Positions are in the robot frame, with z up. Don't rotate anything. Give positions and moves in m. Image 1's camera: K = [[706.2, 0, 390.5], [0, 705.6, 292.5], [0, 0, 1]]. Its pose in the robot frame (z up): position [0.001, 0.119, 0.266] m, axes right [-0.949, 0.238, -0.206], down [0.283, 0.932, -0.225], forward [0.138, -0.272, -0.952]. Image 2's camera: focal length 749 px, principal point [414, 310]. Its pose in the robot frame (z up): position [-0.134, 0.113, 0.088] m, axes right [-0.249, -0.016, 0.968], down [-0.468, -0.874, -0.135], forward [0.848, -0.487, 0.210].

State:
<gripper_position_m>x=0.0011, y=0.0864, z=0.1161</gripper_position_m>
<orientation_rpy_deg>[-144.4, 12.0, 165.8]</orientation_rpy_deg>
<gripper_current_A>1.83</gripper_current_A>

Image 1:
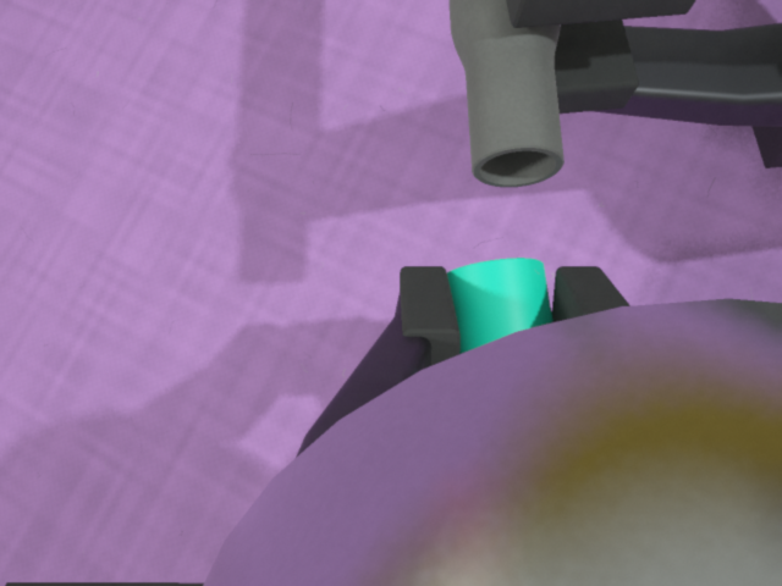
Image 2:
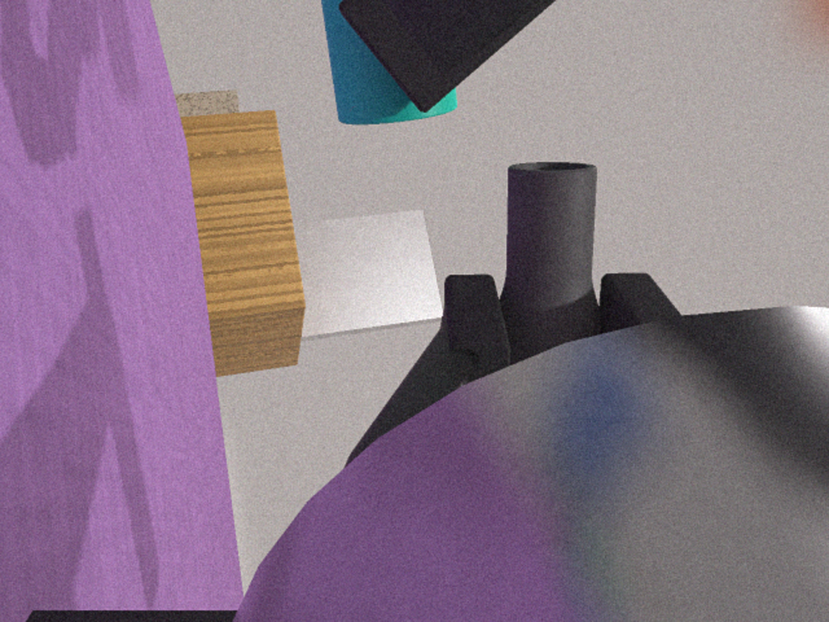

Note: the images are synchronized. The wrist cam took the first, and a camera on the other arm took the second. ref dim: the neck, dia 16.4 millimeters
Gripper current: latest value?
1.83 A

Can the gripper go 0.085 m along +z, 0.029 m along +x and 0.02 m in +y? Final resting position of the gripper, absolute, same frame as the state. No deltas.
x=0.0301, y=0.1064, z=0.2011
